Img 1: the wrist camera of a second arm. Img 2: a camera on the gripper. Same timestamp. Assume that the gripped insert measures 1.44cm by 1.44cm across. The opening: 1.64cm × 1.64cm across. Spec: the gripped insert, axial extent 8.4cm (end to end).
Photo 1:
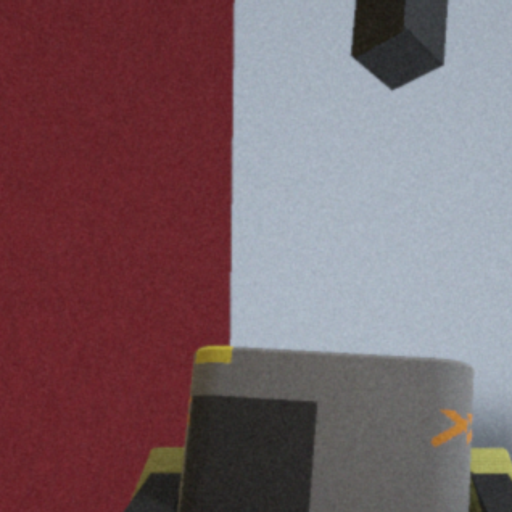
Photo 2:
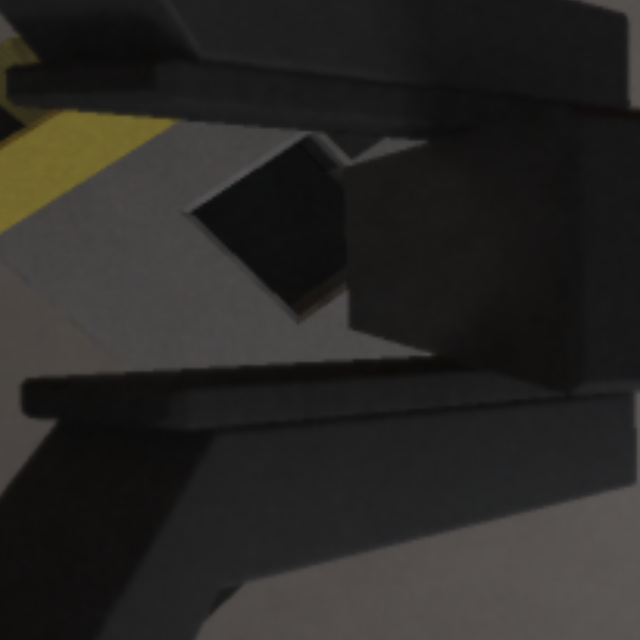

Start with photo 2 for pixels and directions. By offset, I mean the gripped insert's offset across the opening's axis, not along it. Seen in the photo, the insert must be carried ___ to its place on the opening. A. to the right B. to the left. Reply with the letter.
B

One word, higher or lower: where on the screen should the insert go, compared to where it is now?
higher
